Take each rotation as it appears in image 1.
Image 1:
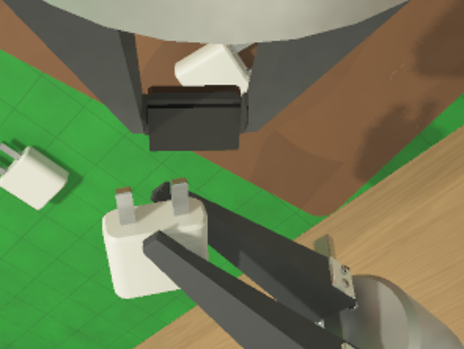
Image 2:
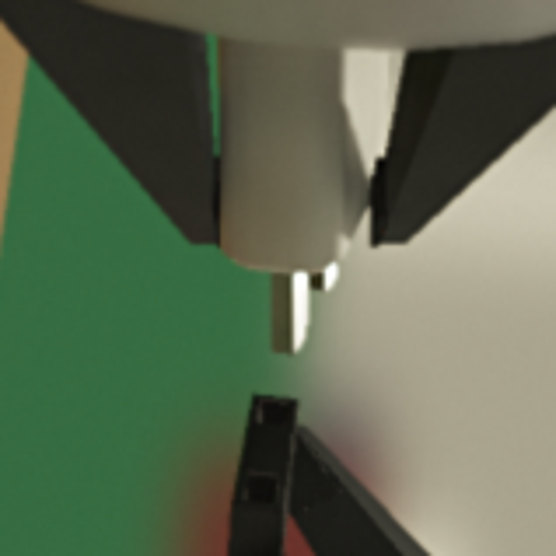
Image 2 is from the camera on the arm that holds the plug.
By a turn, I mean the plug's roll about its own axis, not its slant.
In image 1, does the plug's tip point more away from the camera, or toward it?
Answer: toward
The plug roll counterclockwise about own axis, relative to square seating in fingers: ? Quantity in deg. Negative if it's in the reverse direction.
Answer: 16
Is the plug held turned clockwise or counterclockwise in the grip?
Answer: counterclockwise
